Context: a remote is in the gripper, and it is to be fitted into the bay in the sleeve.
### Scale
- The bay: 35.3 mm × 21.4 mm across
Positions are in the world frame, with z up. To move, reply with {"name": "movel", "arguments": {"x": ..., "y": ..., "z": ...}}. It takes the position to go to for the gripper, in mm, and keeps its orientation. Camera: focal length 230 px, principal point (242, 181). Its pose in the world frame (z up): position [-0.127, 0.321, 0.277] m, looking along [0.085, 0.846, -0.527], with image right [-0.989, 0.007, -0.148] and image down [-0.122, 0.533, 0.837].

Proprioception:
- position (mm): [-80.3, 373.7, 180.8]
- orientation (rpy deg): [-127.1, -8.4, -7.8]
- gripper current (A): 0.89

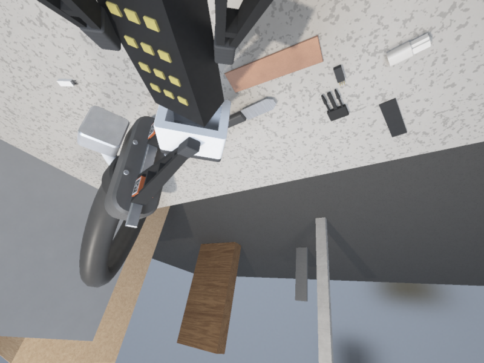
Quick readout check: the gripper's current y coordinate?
373.7
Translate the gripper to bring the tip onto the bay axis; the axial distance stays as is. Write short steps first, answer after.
Now at [-80.3, 373.7, 180.8]
Move by [0.2, -2.1, -12.3]
x: -80.3 + 0.2 = -80.1
y: 373.7 - 2.1 = 371.6
z: 180.8 - 12.3 = 168.5
So: {"name": "movel", "arguments": {"x": -80.1, "y": 371.6, "z": 168.5}}
